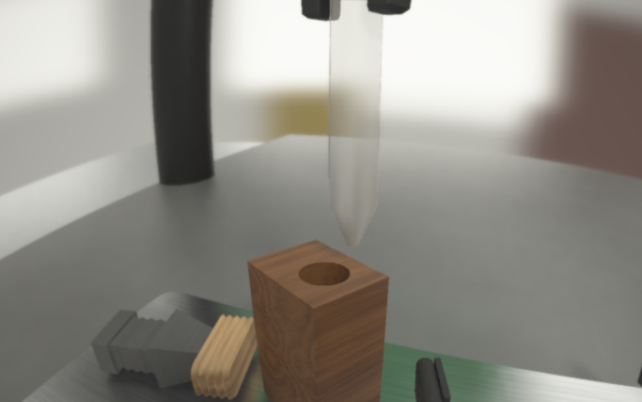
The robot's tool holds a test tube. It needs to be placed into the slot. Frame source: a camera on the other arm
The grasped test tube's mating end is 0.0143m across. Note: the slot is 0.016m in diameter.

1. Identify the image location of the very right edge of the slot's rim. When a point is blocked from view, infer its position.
(350, 273)
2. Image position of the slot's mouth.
(324, 273)
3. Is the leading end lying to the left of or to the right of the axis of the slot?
Right
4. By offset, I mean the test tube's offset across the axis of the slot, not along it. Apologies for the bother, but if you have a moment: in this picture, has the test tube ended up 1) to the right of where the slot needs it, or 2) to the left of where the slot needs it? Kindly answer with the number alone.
1
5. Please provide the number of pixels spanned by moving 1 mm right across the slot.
3.2
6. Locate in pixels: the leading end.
(352, 244)
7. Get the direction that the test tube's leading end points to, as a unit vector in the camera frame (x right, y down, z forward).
[-0.02, 0.89, 0.46]
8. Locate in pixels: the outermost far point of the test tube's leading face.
(352, 242)
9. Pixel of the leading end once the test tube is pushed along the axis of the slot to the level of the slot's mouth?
(352, 267)
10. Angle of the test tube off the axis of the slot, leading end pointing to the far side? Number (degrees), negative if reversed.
1
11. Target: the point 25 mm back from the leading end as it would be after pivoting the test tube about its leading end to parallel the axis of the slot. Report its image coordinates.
(354, 164)
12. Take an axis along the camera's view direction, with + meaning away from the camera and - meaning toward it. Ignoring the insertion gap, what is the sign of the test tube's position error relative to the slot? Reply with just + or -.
+
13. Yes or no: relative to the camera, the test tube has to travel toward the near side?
Yes
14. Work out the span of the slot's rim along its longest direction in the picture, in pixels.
52
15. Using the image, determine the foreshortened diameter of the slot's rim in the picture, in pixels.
24
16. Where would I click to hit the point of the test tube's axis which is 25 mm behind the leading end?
(353, 165)
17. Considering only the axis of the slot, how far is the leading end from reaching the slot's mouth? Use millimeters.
8.0 mm
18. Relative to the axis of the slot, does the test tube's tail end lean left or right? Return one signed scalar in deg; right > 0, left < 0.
-1
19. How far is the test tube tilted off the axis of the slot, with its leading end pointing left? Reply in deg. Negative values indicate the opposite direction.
-1
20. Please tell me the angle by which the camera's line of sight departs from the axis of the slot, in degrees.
63
